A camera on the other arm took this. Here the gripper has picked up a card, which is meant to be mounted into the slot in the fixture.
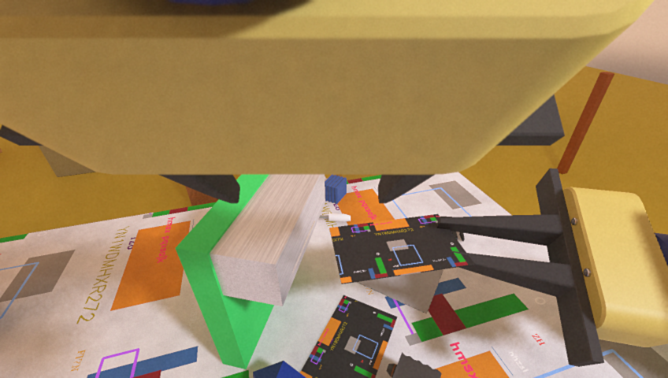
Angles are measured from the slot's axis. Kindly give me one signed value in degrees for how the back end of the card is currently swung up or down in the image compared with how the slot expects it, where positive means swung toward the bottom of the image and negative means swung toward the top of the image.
-16°
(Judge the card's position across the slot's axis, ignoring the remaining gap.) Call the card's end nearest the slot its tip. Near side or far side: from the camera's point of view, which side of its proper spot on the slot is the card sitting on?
Near side
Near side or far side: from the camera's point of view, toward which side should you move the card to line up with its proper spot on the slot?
Far side
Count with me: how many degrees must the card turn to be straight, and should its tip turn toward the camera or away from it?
14 degrees, away from the camera.
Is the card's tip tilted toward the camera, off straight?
Yes.
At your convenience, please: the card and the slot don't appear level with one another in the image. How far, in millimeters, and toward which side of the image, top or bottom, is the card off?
Toward the bottom, 3.4 mm
